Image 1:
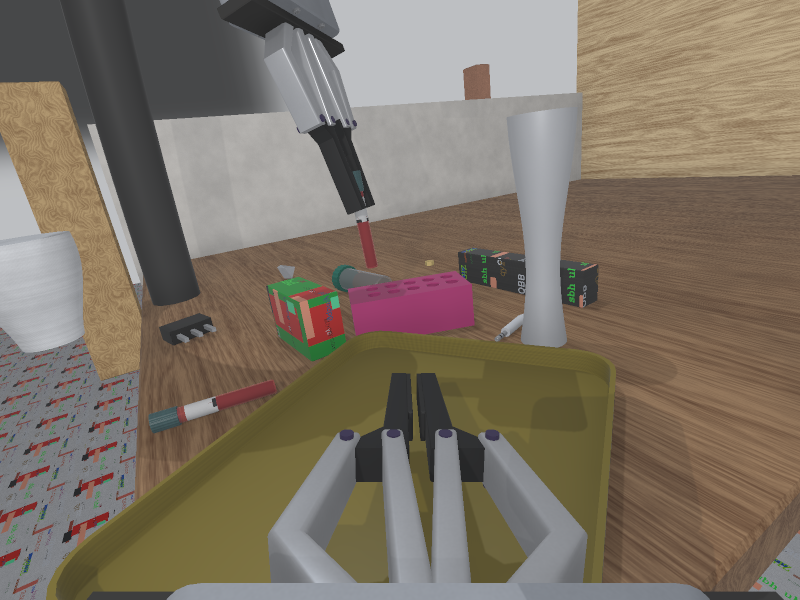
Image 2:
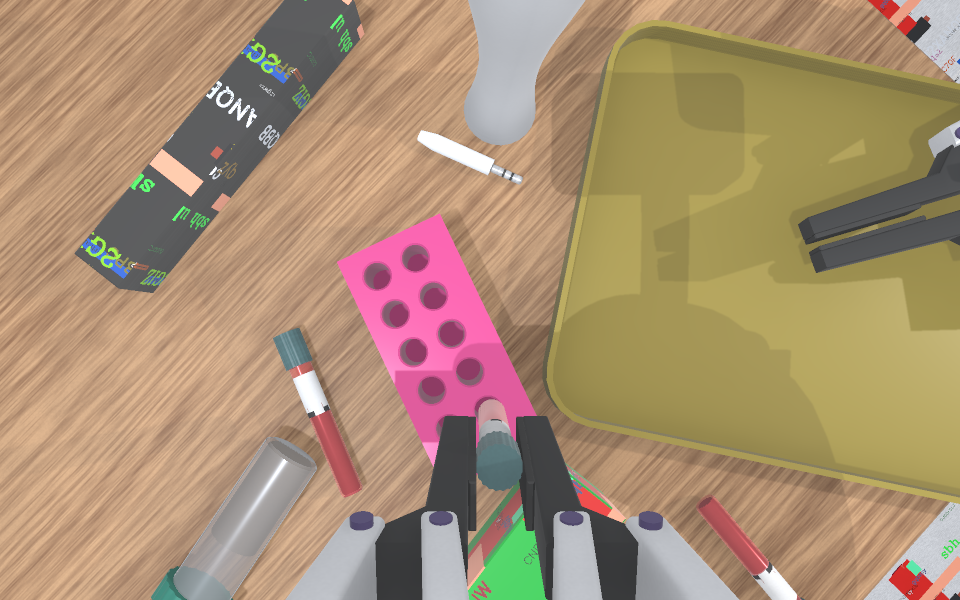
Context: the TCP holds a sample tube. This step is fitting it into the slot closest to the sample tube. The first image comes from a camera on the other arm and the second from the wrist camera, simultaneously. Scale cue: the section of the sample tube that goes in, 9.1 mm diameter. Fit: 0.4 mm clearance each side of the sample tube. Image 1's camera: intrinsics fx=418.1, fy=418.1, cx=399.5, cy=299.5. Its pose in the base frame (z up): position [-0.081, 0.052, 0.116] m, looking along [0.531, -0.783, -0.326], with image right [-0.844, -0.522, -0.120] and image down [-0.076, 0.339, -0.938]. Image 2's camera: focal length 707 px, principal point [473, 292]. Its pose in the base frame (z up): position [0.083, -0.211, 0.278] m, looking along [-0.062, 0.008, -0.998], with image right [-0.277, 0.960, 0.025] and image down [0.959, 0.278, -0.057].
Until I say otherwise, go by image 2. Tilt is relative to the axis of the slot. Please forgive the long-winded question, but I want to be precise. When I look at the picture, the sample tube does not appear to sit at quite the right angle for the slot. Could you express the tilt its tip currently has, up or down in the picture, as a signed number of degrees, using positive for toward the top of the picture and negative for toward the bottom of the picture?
+4°

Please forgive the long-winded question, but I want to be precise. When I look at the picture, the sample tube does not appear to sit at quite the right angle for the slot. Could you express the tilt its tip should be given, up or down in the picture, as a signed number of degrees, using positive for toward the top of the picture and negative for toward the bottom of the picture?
-4°

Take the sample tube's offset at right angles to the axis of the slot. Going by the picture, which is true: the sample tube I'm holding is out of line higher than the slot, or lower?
higher

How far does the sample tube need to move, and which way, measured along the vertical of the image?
2 mm toward the bottom

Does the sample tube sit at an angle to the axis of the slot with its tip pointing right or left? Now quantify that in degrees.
Right, 1°
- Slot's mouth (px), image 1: [374, 294]
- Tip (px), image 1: [372, 267]
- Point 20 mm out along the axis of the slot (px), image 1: [370, 269]
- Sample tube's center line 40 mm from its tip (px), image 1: [361, 213]
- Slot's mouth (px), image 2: [487, 410]
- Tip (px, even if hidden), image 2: [491, 412]
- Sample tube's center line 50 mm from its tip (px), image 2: [496, 447]
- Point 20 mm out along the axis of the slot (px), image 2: [490, 417]
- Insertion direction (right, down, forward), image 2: [-0.02, 0.06, 1.00]
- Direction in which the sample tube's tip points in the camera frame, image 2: [0.00, -0.02, 1.00]
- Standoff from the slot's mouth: 22 mm
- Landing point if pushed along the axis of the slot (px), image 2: [488, 405]
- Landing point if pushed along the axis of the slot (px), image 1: [376, 294]

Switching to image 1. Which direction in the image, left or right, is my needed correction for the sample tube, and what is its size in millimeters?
Left, 2 mm

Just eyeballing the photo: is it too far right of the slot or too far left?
It's too far right.
